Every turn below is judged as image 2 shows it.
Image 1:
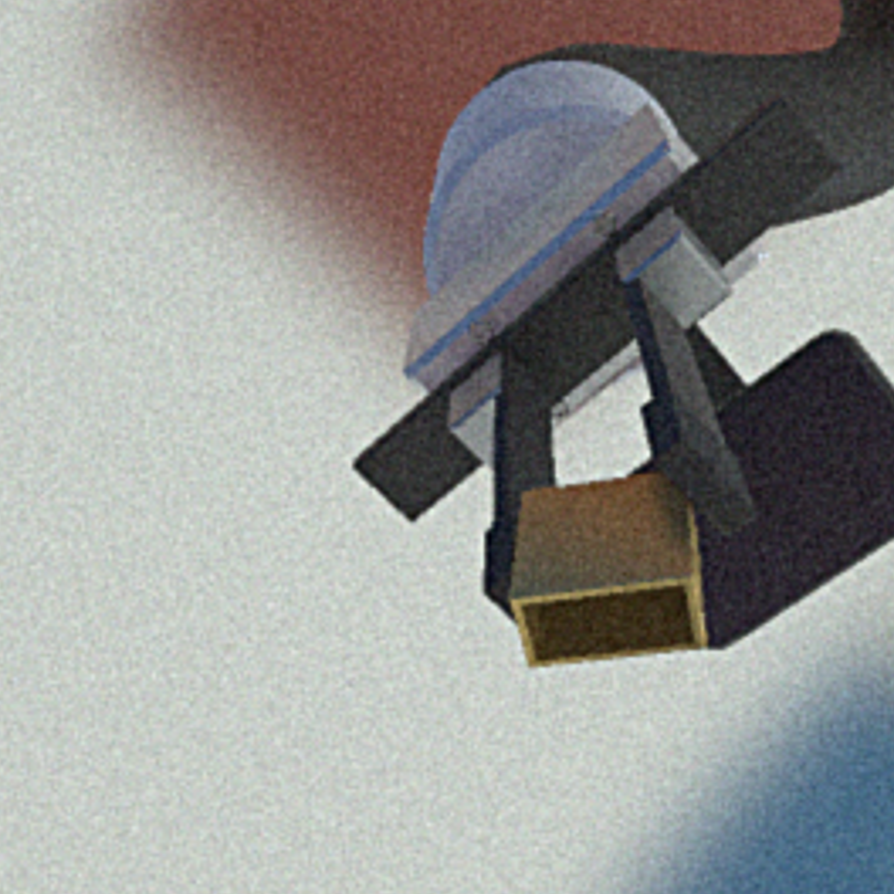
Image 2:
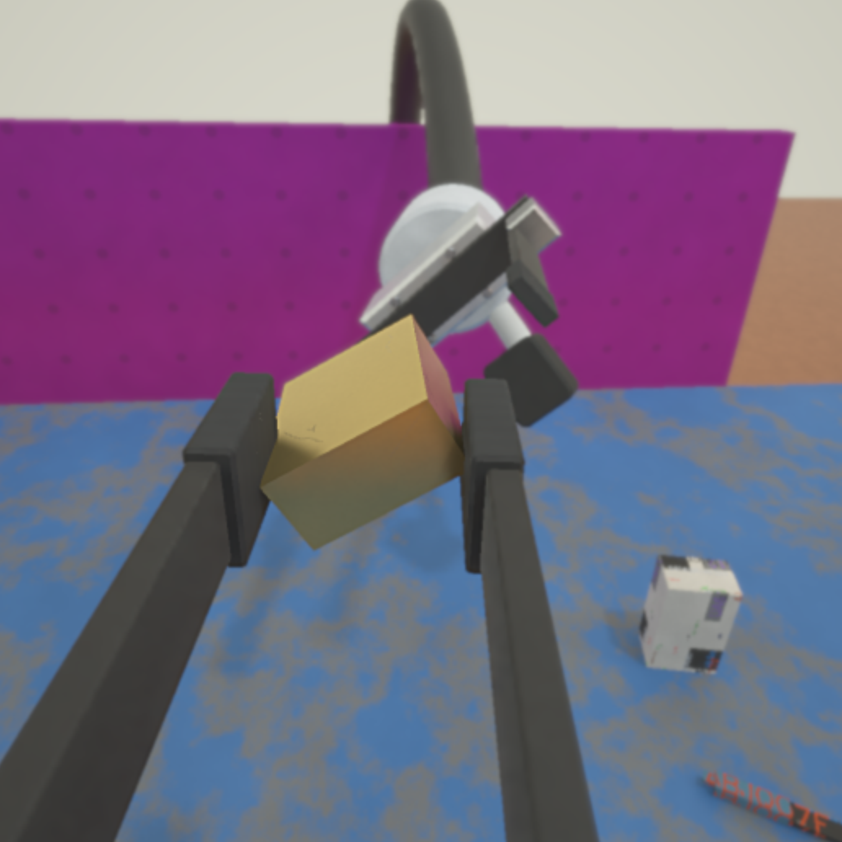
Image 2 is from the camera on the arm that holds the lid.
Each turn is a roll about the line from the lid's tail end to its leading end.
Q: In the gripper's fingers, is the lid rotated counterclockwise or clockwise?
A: Counterclockwise
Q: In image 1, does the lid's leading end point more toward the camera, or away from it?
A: Toward
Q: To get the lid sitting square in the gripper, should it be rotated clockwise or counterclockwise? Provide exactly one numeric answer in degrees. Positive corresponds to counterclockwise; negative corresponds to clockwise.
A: -30
